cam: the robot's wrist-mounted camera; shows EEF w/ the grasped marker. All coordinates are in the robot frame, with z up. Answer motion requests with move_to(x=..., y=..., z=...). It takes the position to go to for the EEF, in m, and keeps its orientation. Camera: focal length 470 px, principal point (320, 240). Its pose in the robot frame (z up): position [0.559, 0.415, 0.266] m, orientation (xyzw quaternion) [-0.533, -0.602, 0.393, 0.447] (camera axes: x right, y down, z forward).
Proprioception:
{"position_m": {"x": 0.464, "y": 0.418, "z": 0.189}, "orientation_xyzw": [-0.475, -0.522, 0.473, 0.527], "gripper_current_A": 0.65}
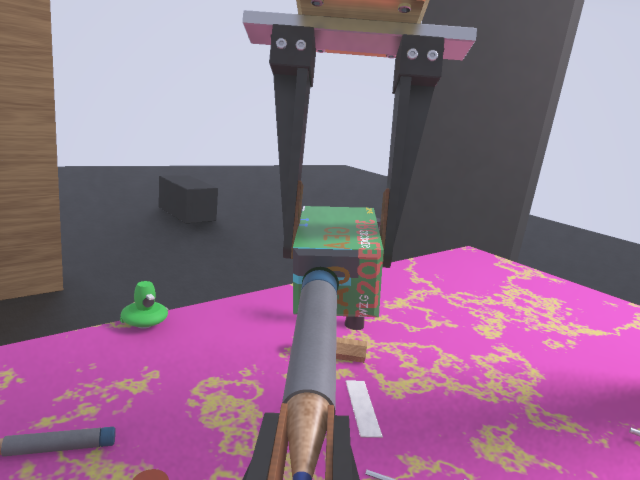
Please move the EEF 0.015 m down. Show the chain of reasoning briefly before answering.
Now at {"x": 0.464, "y": 0.418, "z": 0.189}
Move by {"x": 0.000, "y": 0.000, "z": -0.015}
x: 0.464 + 0.000 = 0.464
y: 0.418 + 0.000 = 0.418
z: 0.189 - 0.015 = 0.174
Answer: move_to(x=0.464, y=0.418, z=0.174)
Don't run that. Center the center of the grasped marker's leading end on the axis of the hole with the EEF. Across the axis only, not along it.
move_to(x=0.464, y=0.418, z=0.189)
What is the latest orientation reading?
[-0.475, -0.522, 0.473, 0.527]
